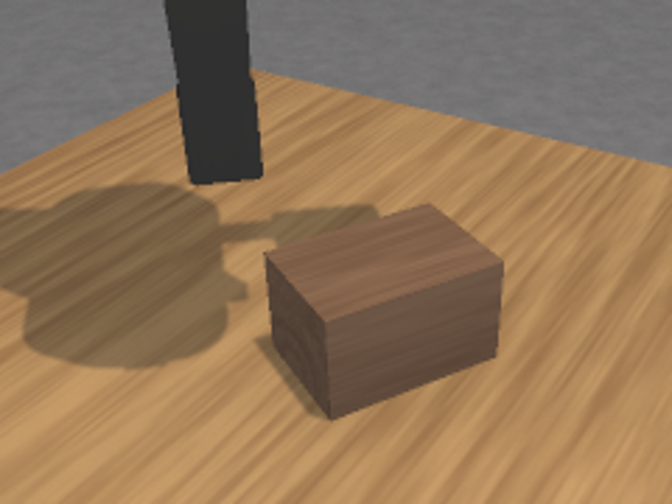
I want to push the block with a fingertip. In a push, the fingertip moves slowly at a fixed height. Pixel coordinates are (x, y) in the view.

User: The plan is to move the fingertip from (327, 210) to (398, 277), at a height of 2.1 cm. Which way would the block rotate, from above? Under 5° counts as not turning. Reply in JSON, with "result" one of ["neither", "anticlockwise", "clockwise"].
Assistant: {"result": "clockwise"}
